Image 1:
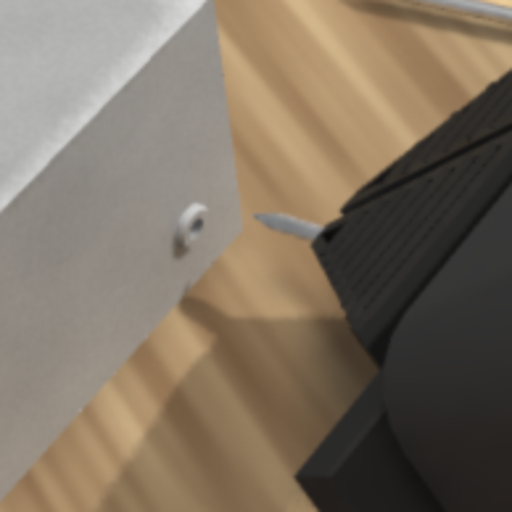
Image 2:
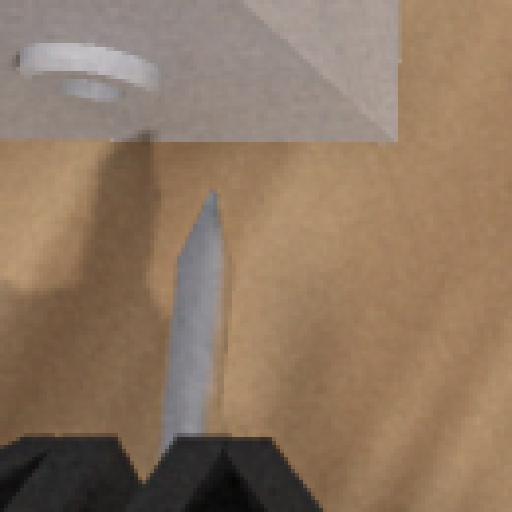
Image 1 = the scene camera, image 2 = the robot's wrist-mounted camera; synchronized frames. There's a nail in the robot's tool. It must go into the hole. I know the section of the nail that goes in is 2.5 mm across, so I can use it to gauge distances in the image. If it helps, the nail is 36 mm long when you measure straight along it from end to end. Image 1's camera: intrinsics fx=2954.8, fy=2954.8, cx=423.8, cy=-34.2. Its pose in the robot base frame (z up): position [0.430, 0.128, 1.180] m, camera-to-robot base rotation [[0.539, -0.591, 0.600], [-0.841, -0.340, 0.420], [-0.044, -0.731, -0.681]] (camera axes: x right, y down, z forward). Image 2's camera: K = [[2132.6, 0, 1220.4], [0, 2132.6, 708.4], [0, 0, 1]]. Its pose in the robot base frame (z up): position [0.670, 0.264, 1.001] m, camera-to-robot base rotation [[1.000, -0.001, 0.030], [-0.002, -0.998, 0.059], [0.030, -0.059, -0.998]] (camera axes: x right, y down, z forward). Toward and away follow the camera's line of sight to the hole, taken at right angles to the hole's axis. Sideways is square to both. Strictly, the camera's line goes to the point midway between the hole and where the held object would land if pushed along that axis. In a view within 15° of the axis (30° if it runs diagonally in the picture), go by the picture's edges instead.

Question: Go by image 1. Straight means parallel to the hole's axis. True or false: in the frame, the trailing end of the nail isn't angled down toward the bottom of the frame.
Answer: True
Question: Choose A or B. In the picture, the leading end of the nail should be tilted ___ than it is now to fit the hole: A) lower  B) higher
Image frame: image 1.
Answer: B
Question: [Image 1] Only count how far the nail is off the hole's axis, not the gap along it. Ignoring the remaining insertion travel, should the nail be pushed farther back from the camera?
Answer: No.
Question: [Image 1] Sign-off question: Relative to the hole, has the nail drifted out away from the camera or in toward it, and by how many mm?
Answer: Out away from the camera, 3 mm
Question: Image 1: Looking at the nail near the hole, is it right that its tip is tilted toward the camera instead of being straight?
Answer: No
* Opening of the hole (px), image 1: (196, 228)
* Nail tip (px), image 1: (252, 214)
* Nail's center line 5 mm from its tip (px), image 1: (284, 224)
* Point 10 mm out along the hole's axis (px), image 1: (260, 258)
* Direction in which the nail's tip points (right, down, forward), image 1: [-0.83, -0.20, 0.53]
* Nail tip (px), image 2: (213, 193)
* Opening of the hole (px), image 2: (91, 89)
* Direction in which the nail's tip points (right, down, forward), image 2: [-0.02, -0.97, 0.23]
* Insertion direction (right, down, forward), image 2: [0.00, -1.00, 0.06]
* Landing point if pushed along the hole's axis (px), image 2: (215, 92)
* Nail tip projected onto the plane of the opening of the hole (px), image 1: (222, 200)
